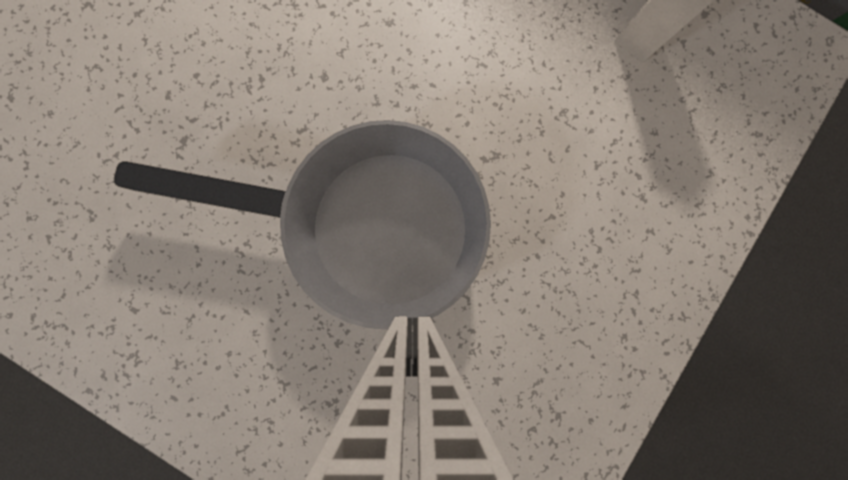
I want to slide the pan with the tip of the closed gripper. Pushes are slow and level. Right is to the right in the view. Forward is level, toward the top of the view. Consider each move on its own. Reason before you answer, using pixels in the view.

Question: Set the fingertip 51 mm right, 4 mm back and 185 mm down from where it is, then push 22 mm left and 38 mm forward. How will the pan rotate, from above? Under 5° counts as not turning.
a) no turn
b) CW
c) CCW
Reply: Center of mass: (380, 225)
Path: (468, 293) to (445, 251)
Looking along the push, its line passes 40 mm right of the center of mass.
Pushing on the right turns it counterclockwise.
Answer: c

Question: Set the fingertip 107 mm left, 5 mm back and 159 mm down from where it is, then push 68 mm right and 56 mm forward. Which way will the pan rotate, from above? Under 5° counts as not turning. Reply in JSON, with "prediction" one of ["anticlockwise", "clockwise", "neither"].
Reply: Center of mass: (380, 225)
Path: (282, 298) to (366, 229)
Looking along the push, its line passes 1 mm left of the center of mass.
That leaves almost no lever to turn it.
Answer: {"prediction": "neither"}

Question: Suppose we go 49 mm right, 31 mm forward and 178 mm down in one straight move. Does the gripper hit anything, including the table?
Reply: Path of the gripper's tip: (412, 326) to (467, 255)
Height above the table: 201 mm to 23 mm
After 161 mm, a finger hits the pan at (474, 270).
Answer: Yes

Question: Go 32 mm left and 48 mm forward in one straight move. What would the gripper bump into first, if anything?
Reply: Path of the gripper's tip: (412, 326) to (329, 201)
Height above the table: 201 mm to 201 mm
Nothing is in the way.
Answer: Nothing
